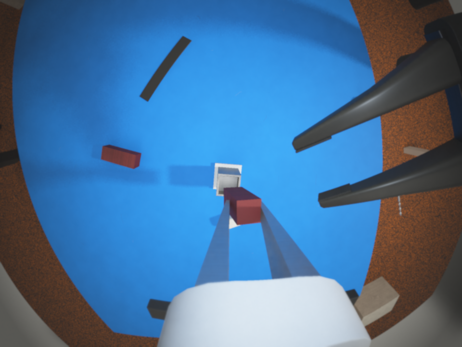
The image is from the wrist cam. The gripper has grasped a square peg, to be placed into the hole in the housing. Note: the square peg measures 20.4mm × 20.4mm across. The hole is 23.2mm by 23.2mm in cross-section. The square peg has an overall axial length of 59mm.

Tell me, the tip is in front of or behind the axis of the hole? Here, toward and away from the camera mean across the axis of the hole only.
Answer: behind
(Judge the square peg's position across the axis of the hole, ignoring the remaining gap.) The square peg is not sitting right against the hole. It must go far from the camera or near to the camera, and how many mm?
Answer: Near to the camera, by 4.0 mm.
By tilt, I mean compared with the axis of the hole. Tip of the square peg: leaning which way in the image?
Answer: Left
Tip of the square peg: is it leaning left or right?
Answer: Left.
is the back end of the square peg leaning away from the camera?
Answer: no
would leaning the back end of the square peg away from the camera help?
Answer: yes
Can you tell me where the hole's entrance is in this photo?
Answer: (228, 185)
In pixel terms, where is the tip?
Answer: (232, 196)
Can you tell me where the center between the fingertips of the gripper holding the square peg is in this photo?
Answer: (243, 201)
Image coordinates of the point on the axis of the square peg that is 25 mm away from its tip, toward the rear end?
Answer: (238, 201)
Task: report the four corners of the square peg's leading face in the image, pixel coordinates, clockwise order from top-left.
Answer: (223, 187), (241, 186), (242, 204), (223, 206)
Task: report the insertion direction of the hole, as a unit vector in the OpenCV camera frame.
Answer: [-0.05, -0.23, 0.97]
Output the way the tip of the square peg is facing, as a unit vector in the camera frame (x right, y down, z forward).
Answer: [-0.21, -0.10, 0.97]
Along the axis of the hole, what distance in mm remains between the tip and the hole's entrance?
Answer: Can't tell exactly from this far: about 20 to 45 mm. A closer look would help.
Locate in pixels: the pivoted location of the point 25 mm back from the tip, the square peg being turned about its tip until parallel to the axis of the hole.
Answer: (234, 205)
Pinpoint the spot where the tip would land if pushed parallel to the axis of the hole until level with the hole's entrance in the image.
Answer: (231, 188)
